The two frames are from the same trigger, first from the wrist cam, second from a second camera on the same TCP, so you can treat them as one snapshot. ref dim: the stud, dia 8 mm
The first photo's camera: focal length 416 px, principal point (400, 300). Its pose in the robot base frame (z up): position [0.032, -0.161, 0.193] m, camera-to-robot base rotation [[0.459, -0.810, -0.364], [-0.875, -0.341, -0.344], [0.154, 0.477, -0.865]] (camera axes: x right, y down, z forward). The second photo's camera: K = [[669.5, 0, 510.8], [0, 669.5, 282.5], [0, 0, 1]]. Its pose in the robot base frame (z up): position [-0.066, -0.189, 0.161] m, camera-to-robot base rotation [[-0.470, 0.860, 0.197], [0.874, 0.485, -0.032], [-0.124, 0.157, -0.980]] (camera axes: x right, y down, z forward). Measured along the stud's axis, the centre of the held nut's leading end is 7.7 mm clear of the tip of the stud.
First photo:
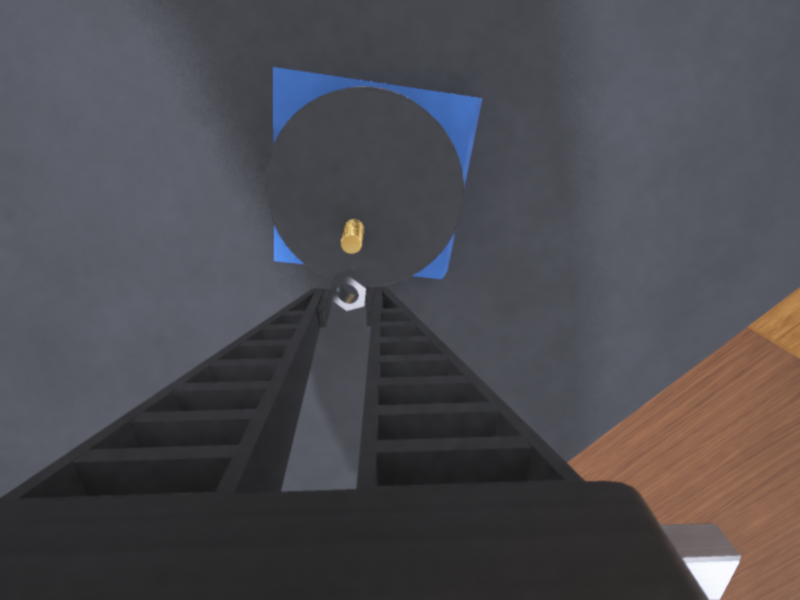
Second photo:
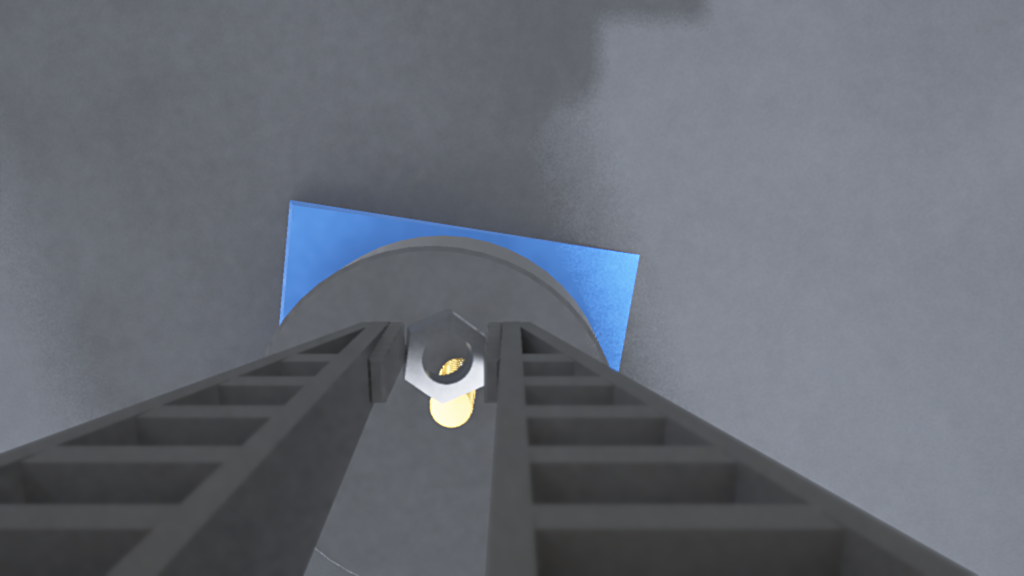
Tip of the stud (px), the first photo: (350, 244)
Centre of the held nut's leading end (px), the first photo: (353, 284)
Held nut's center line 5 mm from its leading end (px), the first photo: (349, 291)
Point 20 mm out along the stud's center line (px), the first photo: (346, 265)
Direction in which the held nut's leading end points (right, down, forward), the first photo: [0.19, -0.51, 0.84]
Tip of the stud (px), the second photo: (450, 408)
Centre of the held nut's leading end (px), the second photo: (442, 350)
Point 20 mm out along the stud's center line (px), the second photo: (439, 454)
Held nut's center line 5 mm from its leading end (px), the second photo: (446, 357)
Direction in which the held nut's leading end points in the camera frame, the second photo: [-0.22, -0.11, 0.97]
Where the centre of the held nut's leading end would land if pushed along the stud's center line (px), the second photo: (447, 338)
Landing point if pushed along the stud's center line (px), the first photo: (354, 276)
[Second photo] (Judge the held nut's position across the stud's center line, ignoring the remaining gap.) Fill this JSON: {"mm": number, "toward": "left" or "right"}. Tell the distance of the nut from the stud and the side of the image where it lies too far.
{"mm": 4.3, "toward": "left"}
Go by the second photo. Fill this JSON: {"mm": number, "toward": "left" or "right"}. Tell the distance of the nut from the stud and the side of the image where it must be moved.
{"mm": 4.3, "toward": "right"}
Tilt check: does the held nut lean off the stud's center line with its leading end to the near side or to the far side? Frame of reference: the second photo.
Far side
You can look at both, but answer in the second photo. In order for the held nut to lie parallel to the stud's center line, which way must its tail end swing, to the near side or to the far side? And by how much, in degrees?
7° to the far side
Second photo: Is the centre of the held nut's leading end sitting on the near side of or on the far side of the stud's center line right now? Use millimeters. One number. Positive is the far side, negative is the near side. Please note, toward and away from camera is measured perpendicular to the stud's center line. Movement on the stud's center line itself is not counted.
-12.5
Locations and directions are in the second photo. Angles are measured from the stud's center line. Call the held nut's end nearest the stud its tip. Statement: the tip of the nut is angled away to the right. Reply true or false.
false
